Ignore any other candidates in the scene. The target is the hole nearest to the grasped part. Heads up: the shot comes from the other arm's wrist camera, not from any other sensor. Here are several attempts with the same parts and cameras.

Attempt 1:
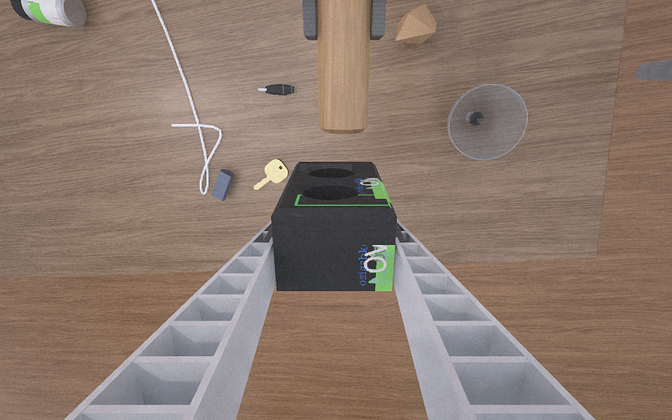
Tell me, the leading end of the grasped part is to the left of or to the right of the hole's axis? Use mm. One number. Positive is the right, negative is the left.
+5.3

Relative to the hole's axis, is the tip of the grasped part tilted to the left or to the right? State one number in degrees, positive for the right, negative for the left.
0

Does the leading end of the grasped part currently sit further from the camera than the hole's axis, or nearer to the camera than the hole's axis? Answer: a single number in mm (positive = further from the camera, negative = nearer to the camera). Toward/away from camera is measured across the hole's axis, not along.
-3.2

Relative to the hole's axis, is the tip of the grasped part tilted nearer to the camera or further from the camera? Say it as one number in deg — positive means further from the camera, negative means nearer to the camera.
0
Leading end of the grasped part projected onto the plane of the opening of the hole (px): [342, 172]
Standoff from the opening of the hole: 18.9 mm

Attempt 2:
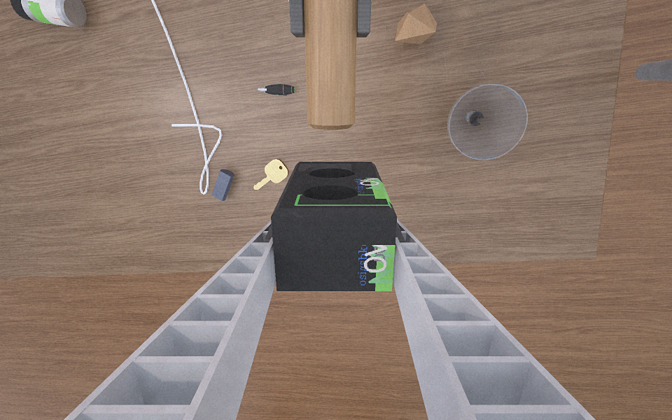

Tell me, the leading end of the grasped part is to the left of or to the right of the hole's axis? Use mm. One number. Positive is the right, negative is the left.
0.0

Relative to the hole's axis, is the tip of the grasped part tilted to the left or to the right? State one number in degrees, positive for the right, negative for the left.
0

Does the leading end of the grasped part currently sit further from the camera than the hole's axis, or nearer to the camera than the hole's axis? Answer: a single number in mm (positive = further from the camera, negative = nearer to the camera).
0.0

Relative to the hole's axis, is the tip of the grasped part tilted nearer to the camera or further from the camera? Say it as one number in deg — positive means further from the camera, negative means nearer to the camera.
0
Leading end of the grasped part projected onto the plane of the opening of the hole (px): [331, 170]
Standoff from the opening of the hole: 20.2 mm

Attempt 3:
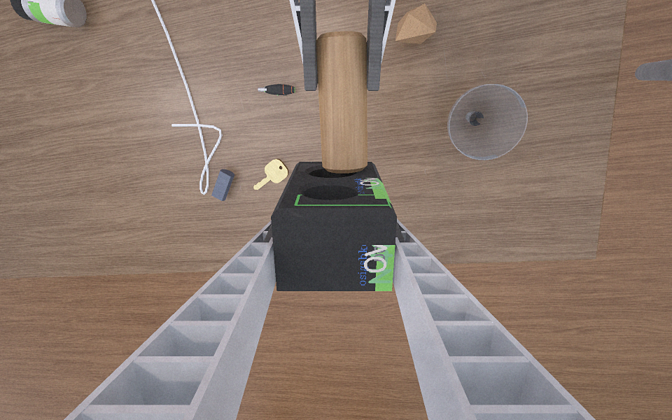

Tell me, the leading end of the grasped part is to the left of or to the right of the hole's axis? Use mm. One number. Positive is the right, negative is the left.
+6.3

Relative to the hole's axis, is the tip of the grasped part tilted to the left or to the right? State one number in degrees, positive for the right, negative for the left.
+2

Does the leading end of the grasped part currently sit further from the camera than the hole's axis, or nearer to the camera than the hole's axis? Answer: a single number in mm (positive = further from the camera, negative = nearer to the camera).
+0.3

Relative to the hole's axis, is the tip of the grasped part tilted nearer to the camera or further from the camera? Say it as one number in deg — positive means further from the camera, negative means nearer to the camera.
-2
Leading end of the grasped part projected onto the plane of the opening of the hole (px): [345, 170]
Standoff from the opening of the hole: 0.6 mm

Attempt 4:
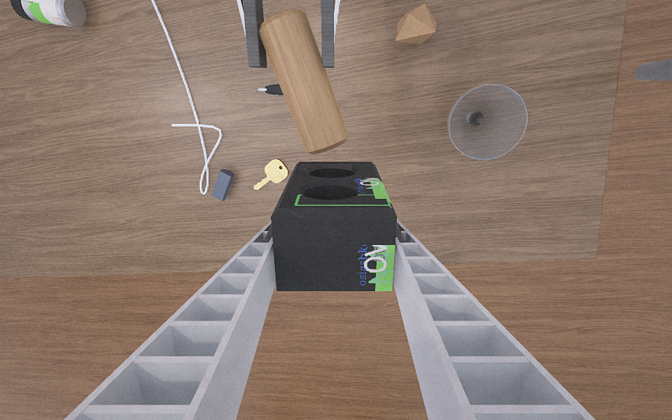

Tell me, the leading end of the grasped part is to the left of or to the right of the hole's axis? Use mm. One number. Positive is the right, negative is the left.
-1.3

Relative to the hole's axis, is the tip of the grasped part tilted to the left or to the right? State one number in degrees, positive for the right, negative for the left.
+20

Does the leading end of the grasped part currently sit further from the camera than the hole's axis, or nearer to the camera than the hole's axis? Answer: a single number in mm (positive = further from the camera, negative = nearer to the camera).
+3.3

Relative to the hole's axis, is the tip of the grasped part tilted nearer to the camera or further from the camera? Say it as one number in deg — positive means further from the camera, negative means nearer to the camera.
-2
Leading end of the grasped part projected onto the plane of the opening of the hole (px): [329, 168]
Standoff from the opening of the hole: 10.4 mm

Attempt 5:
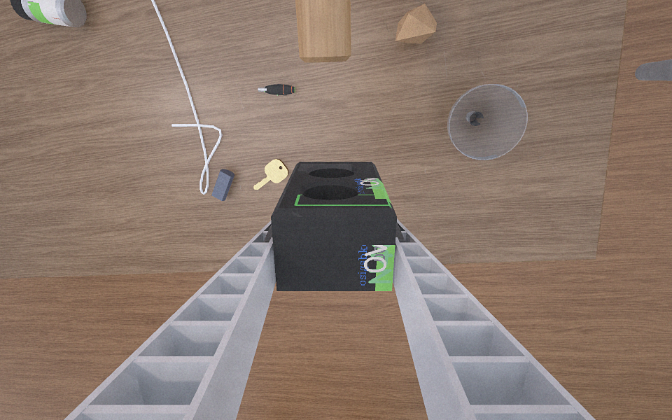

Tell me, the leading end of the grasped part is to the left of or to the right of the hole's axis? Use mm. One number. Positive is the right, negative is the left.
-2.2

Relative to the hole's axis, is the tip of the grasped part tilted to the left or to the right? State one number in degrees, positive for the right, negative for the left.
+2

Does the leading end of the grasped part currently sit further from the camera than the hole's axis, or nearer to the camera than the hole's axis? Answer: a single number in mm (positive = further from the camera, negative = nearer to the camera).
-2.4

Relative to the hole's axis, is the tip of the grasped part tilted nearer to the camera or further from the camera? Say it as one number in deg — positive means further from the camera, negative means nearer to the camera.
+4
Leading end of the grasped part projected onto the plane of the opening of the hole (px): [326, 172]
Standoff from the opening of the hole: 47.2 mm
